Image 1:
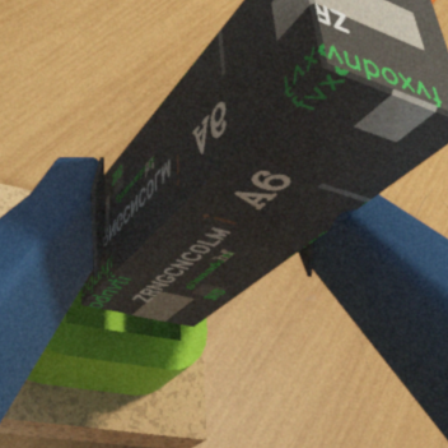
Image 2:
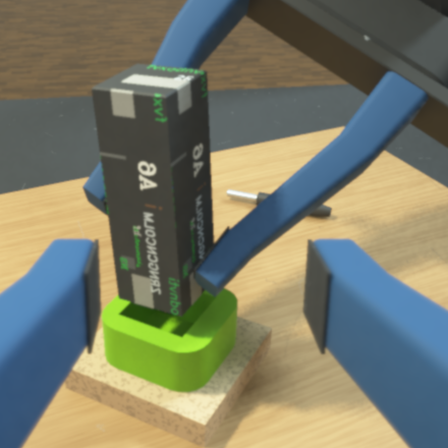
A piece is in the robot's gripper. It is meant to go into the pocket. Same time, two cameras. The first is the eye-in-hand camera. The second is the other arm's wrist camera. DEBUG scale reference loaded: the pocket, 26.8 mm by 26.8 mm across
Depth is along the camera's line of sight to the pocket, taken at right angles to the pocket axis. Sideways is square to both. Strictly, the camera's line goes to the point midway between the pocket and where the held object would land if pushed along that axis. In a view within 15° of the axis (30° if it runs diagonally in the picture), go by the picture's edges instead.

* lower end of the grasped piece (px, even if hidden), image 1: [138, 261]
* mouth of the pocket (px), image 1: [126, 275]
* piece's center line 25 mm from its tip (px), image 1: [195, 207]
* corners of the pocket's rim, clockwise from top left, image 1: [73, 213], [178, 235], [181, 340], [65, 322]
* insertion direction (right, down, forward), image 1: [-0.41, 0.54, 0.74]
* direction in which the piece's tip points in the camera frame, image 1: [-0.47, 0.52, 0.71]
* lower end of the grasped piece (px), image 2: [168, 289]
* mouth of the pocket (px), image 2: [168, 305]
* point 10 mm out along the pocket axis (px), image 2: [167, 283]
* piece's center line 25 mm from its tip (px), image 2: [163, 230]
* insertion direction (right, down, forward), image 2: [0.01, 0.85, 0.53]
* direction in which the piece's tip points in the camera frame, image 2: [0.07, 0.86, 0.50]
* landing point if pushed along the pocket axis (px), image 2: [168, 305]
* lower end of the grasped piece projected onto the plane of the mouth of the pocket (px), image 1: [126, 275]
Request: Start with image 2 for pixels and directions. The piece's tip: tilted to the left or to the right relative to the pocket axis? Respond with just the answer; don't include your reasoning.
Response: right
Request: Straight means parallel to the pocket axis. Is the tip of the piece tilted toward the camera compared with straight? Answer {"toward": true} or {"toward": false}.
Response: {"toward": true}
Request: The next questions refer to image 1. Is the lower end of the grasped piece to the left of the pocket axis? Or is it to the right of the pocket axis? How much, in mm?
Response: 0.0 mm
